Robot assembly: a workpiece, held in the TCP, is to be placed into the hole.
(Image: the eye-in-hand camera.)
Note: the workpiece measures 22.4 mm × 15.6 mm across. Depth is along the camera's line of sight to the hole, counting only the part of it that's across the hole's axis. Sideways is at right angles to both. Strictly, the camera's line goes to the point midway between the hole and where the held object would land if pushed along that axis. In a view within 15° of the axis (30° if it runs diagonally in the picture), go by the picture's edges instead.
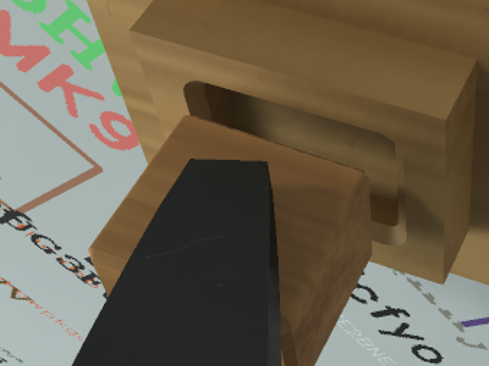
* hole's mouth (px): (298, 167)
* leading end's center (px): (284, 182)
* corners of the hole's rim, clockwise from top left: (194, 89), (388, 146), (394, 239), (221, 185)
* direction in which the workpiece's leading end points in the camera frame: [0.37, -0.78, 0.50]
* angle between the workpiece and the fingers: 20 degrees
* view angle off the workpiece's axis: 58 degrees
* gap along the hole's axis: 2 mm
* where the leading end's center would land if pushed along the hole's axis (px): (292, 168)
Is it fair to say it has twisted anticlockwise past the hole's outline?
No
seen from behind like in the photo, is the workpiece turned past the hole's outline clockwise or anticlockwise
clockwise
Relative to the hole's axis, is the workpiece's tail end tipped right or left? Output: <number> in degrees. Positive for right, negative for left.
0
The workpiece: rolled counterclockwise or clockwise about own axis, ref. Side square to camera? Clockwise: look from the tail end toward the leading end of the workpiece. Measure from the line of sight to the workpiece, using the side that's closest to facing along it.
counterclockwise
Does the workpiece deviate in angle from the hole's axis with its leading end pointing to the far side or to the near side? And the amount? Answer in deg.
0 degrees
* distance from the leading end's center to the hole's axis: 1 mm
